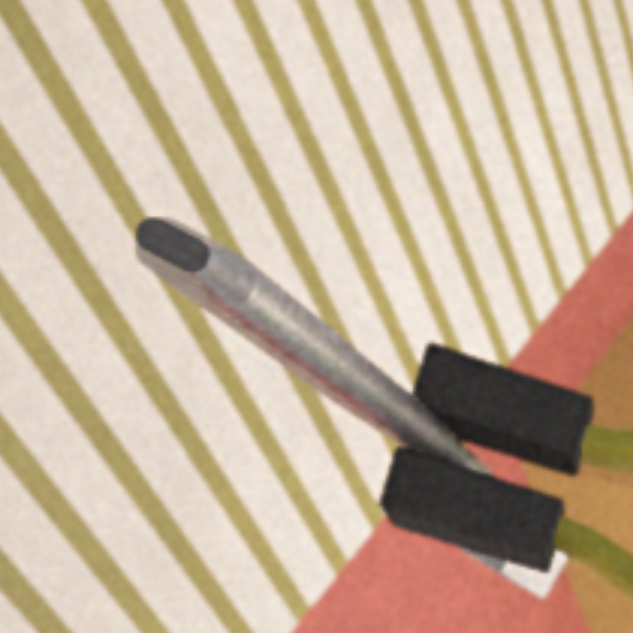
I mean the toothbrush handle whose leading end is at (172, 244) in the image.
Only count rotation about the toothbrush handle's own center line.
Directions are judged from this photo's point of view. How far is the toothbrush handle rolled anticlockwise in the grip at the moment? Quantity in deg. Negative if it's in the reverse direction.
-14
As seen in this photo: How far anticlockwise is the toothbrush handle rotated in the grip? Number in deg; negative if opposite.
-14
